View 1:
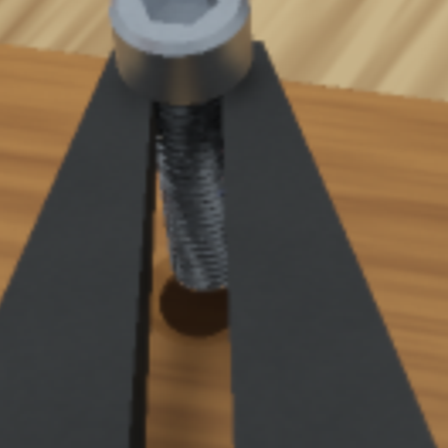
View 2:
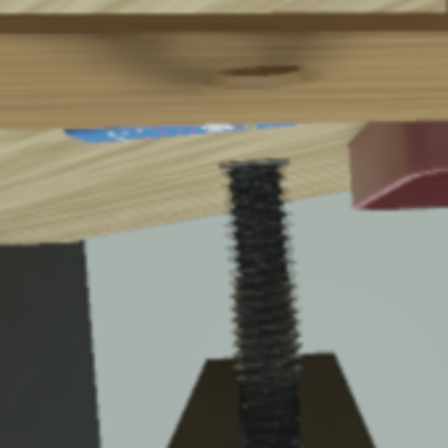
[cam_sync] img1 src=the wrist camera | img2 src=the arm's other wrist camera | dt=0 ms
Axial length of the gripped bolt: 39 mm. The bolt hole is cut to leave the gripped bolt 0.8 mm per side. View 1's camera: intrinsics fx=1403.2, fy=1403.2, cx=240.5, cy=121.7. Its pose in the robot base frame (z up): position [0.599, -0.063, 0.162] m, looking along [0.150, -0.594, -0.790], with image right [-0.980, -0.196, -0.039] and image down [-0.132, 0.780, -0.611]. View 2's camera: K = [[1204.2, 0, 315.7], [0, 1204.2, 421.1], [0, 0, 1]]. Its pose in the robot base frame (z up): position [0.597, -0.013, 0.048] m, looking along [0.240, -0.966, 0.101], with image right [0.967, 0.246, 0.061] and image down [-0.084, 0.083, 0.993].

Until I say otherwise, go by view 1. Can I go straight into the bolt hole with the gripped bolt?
No. Tilt the gripped bolt's tail end 4 deg toward the viewer, pivoting on its tip. Move the gripped bolt 1 mm to the left and 1 mm away from the viewer. Then push it straight in.
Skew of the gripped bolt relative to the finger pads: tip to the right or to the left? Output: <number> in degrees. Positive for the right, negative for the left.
0
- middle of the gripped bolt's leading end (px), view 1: [207, 263]
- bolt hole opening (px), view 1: [199, 295]
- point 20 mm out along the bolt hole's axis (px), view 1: [187, 194]
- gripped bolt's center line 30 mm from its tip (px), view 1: [186, 69]
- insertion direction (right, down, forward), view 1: [0.04, 0.61, 0.79]
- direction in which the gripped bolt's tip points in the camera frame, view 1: [0.05, 0.67, 0.74]
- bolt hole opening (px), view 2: [261, 78]
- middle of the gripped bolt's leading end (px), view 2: [254, 160]
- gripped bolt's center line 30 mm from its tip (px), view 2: [274, 438]
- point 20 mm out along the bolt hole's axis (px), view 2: [273, 267]
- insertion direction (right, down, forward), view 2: [-0.06, -0.99, -0.10]
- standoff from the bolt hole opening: 9 mm
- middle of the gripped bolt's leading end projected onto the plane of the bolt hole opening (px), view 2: [248, 76]
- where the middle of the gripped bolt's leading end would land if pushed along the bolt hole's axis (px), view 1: [211, 304]
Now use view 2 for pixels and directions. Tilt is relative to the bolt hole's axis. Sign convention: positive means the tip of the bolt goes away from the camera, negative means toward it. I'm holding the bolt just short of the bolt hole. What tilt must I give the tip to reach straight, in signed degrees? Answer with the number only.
4
